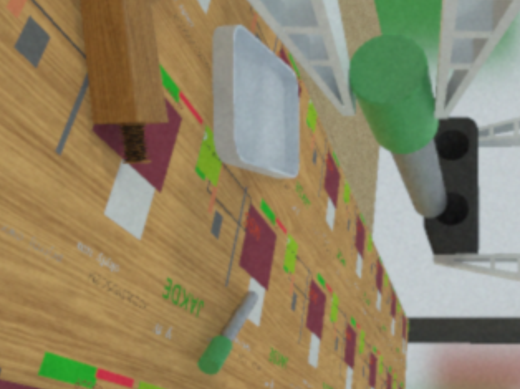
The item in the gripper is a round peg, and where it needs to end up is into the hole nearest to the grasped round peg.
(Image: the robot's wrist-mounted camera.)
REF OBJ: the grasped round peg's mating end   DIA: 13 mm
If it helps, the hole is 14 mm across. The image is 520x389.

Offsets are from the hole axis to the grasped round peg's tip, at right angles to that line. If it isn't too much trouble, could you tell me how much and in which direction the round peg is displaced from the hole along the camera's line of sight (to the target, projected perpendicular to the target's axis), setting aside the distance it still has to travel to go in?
2.1 mm away from the camera

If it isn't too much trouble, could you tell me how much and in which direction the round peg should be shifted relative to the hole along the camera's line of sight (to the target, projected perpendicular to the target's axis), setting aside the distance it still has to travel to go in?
2.1 mm toward the camera

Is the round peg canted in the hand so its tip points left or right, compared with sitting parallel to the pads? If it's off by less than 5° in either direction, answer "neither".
Right
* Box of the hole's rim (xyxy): [433, 192, 469, 225]
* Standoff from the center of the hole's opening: 7.8 mm
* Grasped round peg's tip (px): (429, 201)
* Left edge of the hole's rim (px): (433, 212)
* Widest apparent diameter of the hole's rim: 36 px
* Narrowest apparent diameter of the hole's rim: 33 px

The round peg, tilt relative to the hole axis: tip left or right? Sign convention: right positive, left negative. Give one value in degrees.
1

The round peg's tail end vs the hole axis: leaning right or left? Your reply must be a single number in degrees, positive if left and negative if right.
1

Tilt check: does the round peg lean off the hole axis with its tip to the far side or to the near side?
Far side
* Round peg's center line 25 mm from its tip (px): (422, 177)
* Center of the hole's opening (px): (451, 208)
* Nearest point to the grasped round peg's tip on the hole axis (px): (450, 202)
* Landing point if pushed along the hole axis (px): (431, 208)
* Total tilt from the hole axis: 2°
